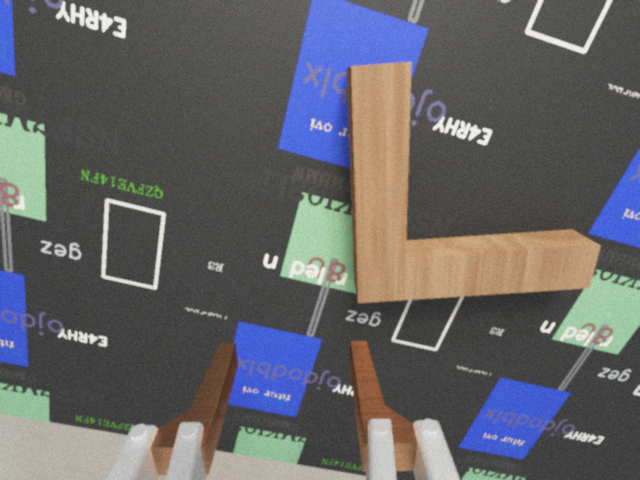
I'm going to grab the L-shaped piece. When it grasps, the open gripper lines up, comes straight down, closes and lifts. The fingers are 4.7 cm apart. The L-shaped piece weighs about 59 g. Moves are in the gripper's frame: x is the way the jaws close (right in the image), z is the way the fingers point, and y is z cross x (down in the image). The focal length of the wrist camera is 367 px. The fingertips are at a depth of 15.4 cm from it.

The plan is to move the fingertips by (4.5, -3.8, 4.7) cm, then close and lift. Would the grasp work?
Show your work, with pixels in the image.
Open fingertips: (339, 227) and (433, 226)
Their height above the table: 0.9 cm
Way in: clear.
The fingers overlap it by 1.2 cm from their tips.
Width at the pads: 2.3 cm
Once gripped, the pads press on it head-on.
Weight: about 59 g
Center of mass: (432, 226), 2.7 cm horizontally from the middle of where it's gripped
The pads can hold that.
Answer: Yes.

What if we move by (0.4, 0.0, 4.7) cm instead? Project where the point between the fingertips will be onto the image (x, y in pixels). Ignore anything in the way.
(305, 294)

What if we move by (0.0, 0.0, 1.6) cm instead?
(295, 329)
